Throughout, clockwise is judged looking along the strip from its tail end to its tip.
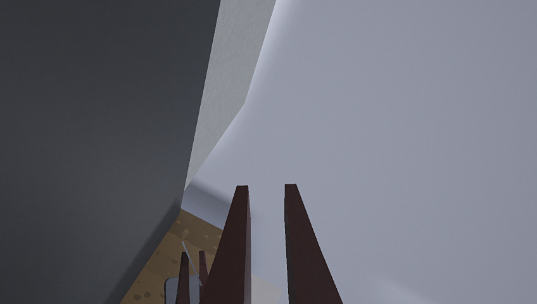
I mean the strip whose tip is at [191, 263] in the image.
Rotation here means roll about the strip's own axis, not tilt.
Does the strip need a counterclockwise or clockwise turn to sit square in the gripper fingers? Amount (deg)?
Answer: 22 degrees counterclockwise
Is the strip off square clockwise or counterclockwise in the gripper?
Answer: Clockwise
